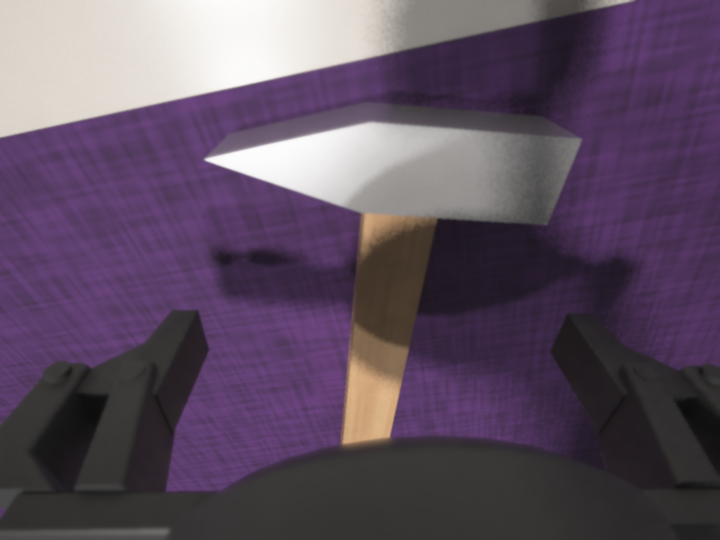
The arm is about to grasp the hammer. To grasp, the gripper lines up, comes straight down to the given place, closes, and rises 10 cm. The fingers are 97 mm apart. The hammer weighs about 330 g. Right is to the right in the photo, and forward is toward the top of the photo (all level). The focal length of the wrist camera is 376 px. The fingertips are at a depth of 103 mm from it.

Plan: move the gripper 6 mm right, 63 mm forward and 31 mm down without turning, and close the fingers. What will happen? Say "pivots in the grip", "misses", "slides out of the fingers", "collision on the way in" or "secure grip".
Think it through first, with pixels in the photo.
Open fingertips: [208, 50] and [603, 62]
Their height above the table: 9 mm
Way in: clear.
Between the pads: nothing. They close 5 mm to the side of it.
Answer: misses

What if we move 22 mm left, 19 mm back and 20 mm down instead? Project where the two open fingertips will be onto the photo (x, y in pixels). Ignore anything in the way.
[172, 331] and [453, 332]

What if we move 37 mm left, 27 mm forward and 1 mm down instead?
[17, 245] and [436, 251]

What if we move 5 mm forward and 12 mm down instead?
[213, 289] and [544, 292]
